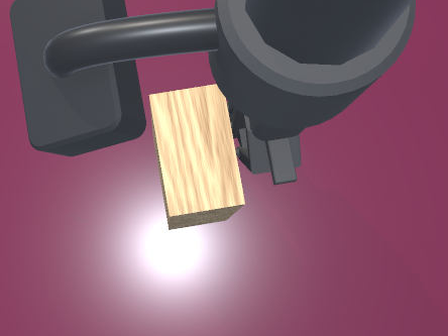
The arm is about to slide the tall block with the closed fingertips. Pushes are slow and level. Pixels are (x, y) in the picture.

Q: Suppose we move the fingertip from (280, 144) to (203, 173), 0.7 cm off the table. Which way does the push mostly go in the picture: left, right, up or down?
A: left

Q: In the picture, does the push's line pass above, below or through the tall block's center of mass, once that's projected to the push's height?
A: Through it

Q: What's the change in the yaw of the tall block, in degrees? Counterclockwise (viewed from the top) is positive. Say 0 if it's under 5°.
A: 0
